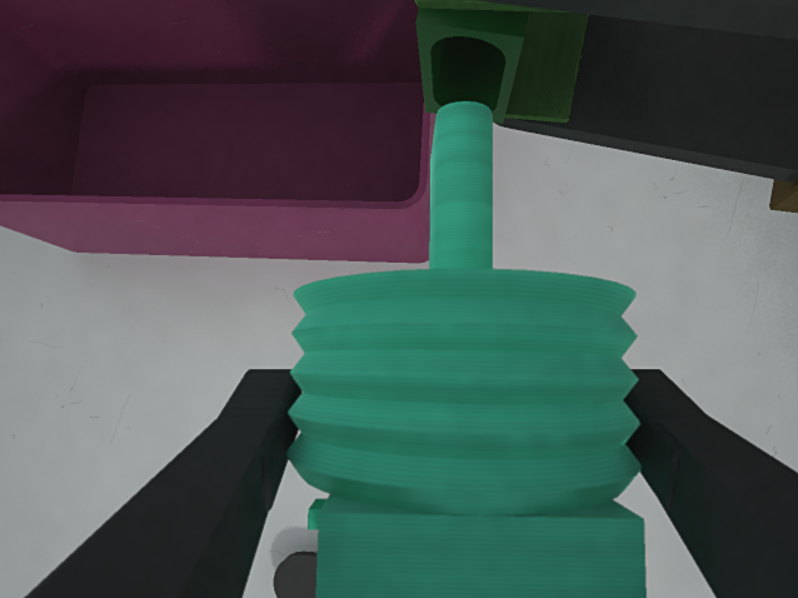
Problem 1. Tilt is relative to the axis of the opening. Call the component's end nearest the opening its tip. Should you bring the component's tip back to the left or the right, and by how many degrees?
The right, 10°
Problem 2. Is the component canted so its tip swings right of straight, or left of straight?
Left
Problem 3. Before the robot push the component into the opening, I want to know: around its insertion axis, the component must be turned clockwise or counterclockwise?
Counterclockwise
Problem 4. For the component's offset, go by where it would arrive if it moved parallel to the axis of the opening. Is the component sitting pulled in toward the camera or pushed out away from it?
Pulled in toward the camera, 1.2 mm.
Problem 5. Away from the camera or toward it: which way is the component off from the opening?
toward
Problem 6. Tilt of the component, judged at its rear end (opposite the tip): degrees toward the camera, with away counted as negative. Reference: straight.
4°
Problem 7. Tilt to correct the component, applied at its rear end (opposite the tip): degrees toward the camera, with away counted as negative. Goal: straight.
-4°
